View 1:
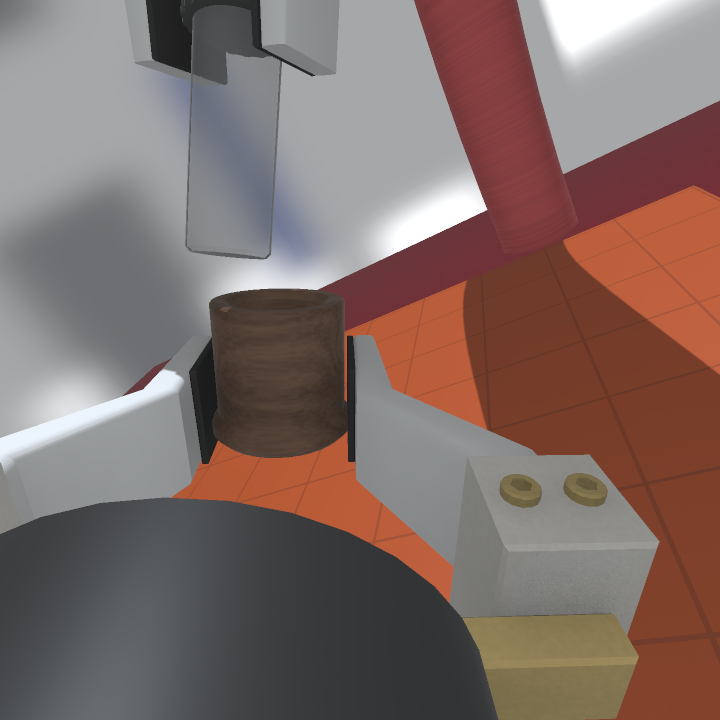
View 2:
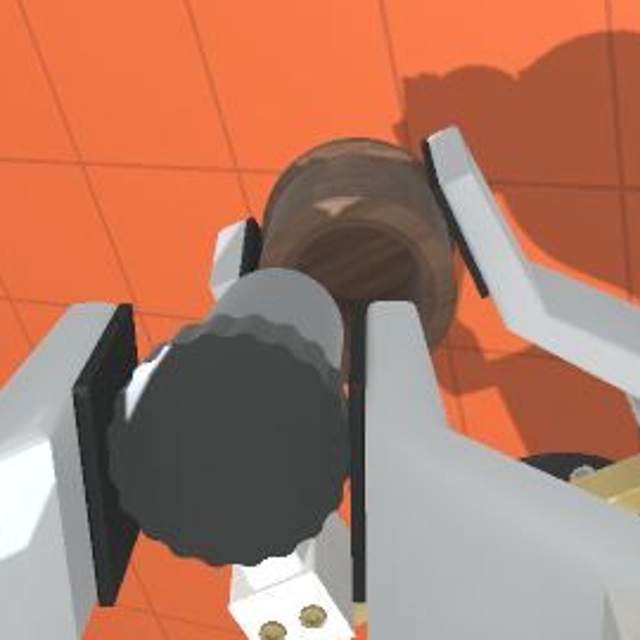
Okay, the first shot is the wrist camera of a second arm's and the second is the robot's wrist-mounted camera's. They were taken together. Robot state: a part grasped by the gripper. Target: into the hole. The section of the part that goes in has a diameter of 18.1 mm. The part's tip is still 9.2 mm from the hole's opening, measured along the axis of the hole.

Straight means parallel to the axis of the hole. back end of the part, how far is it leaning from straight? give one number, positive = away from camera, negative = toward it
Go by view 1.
+8.9°
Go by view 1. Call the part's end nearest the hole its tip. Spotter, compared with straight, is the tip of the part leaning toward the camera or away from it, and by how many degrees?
Toward the camera, 8.9°
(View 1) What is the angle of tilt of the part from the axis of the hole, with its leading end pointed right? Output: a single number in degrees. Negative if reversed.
-6.3
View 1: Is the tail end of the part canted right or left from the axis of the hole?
Right
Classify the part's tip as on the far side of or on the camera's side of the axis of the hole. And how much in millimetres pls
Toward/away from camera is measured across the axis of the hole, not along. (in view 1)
Far side, 4 mm
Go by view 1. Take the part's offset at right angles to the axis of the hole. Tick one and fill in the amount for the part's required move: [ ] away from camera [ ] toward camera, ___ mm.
Toward camera, 4 mm
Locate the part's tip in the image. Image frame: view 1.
(228, 255)
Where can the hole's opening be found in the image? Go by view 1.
(277, 299)
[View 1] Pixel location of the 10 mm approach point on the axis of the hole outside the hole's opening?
(275, 252)
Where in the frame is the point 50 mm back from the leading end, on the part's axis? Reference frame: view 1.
(240, 7)
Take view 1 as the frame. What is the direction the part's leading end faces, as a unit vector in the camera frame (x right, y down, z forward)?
[-0.08, 0.99, 0.13]
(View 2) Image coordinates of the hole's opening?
(356, 294)
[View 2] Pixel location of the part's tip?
(277, 332)
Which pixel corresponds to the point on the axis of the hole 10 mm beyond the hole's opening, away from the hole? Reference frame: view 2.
(355, 320)
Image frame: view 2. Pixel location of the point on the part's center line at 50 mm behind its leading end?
(235, 438)
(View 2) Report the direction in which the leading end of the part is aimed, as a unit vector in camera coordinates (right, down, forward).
[-0.05, -0.22, 0.97]
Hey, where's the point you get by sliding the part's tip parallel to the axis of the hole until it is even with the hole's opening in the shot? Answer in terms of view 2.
(282, 307)
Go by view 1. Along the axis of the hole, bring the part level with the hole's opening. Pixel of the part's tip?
(231, 296)
